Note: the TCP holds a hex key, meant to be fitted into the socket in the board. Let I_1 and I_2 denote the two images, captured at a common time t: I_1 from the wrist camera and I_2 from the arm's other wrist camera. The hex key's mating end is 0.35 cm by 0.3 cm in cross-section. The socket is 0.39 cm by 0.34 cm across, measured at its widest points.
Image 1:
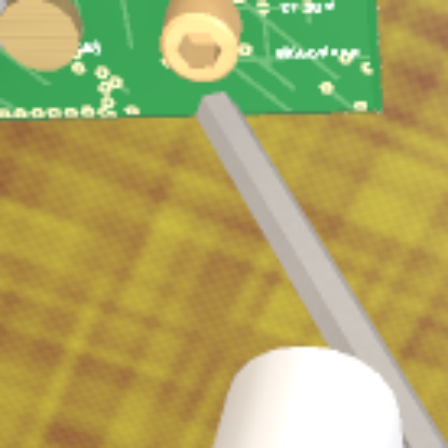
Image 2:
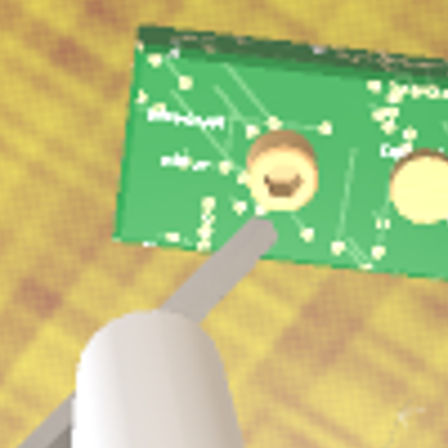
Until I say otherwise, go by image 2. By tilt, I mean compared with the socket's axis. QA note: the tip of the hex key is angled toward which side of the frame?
Right

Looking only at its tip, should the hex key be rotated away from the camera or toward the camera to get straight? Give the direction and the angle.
Toward the camera, 4°
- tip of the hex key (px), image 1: [215, 109]
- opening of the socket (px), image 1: [199, 50]
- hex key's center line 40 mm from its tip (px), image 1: [390, 400]
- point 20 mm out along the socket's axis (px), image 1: [178, 175]
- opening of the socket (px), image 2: [283, 180]
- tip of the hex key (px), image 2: [260, 233]
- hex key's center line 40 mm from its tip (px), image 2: [88, 408]
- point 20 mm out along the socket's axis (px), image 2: [292, 264]
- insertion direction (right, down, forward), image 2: [0.06, -0.37, 0.93]
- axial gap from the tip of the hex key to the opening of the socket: 12 mm
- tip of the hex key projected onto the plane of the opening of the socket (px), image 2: [257, 186]
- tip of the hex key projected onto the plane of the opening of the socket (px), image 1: [225, 40]

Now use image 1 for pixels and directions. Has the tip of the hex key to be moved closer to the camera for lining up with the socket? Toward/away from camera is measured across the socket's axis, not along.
no

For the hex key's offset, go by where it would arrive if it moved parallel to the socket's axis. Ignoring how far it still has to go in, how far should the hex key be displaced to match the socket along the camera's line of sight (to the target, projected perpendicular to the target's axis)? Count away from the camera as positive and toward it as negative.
+1 mm
